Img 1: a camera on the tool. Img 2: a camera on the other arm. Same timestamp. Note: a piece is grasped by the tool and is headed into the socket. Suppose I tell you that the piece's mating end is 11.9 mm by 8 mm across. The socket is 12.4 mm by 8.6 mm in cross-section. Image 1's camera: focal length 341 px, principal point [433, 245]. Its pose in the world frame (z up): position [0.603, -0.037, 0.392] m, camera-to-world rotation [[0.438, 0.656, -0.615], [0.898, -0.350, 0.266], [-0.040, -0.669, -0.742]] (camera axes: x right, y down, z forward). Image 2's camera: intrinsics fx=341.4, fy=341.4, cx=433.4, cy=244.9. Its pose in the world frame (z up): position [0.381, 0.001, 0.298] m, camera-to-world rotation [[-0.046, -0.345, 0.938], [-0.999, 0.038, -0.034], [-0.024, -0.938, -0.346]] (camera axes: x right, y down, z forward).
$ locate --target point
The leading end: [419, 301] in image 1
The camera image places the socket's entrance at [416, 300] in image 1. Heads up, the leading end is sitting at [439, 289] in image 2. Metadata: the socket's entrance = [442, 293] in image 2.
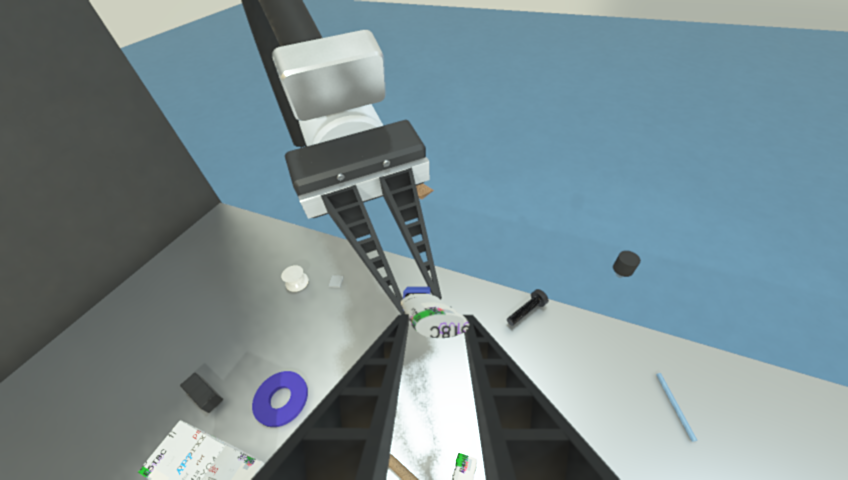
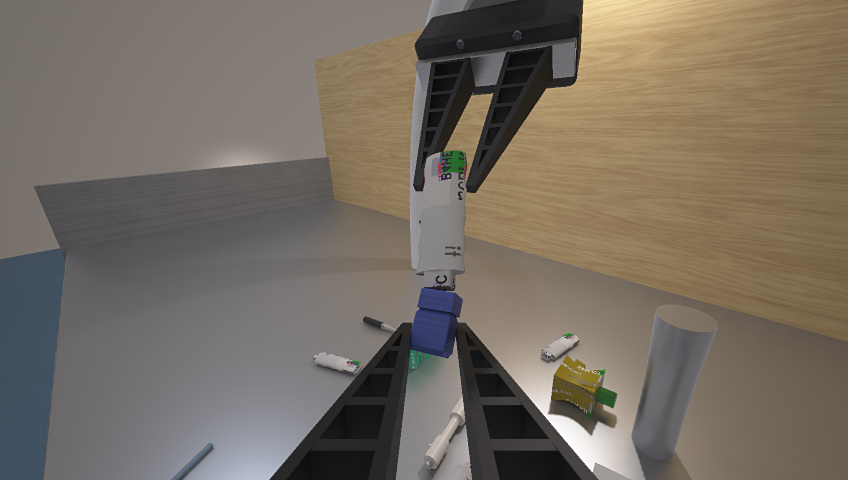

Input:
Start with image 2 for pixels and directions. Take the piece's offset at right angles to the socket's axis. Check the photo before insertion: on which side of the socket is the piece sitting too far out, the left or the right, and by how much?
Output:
The left, 1.7 mm
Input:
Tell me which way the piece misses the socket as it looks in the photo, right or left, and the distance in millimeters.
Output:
Left, 1.7 millimeters
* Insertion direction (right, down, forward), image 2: [-0.22, 0.93, -0.31]
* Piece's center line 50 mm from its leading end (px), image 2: [444, 183]
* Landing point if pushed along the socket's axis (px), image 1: [419, 300]
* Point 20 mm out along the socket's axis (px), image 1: [414, 306]
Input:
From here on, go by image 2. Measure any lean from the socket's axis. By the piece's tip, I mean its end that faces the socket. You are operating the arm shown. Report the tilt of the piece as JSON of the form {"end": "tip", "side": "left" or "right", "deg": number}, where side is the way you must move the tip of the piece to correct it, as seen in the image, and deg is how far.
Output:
{"end": "tip", "side": "left", "deg": 9}
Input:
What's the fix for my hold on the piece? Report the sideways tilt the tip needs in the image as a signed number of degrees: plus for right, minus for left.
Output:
-9°
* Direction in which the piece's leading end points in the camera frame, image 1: [-0.17, 0.02, 0.99]
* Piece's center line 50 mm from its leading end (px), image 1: [435, 318]
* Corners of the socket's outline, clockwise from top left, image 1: [405, 292], [427, 292], [427, 308], [405, 308]
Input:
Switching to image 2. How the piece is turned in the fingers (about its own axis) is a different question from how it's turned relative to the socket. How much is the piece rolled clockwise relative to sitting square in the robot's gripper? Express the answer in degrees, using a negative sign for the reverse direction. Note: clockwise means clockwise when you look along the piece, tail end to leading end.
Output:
1
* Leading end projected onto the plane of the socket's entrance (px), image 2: [438, 292]
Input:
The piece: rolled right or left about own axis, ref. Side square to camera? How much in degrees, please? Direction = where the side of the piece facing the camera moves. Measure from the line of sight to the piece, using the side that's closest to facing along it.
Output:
Left, 20°
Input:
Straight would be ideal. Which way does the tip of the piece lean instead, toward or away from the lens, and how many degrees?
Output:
Toward the lens, 4°
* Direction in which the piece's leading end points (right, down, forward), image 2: [-0.05, 0.93, -0.37]
